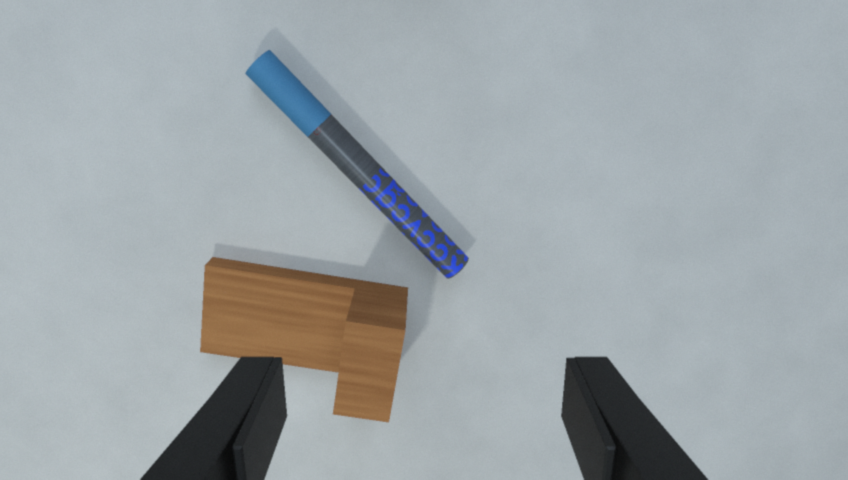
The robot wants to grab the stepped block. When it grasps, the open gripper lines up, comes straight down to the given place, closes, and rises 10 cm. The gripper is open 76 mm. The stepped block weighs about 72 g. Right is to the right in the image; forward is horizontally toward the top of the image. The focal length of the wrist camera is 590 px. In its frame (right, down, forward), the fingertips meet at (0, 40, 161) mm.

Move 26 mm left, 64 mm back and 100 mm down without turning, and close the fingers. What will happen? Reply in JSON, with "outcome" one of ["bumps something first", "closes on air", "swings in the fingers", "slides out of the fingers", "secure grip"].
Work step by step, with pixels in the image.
Open fingertips: (288, 385) and (450, 385)
Their height above the table: 56 mm
Way in: clear.
Between the pads: nothing. They close 7 mm short of it.
Answer: {"outcome": "closes on air"}
